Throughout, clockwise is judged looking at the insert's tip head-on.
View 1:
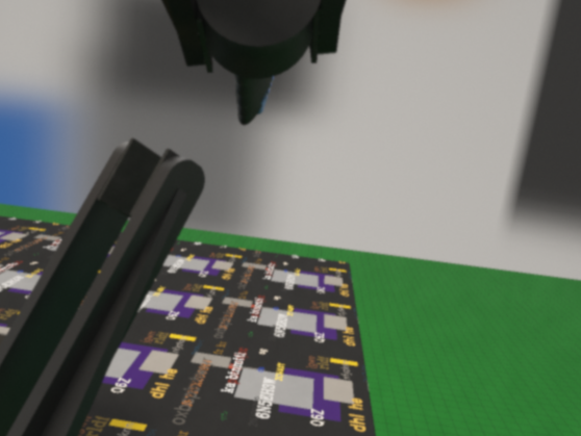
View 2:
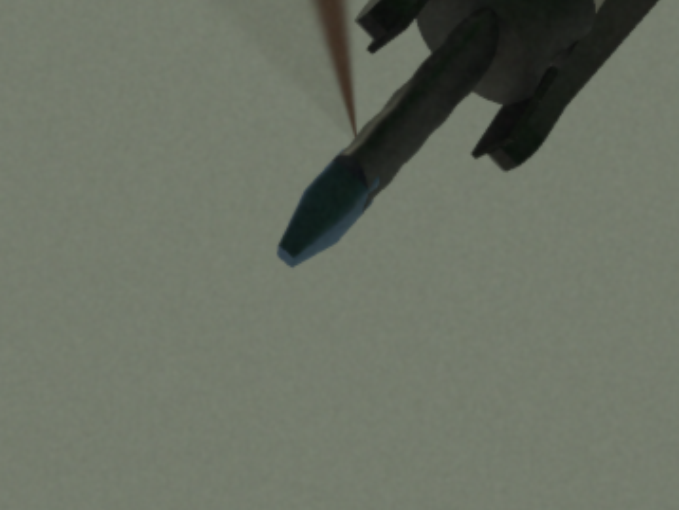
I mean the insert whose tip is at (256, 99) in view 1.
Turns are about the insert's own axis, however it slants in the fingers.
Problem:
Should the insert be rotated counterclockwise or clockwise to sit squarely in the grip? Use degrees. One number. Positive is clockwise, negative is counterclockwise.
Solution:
21

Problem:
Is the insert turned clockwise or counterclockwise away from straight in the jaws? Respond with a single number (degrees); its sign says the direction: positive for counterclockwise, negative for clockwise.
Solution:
21

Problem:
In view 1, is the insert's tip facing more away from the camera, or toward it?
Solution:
Away
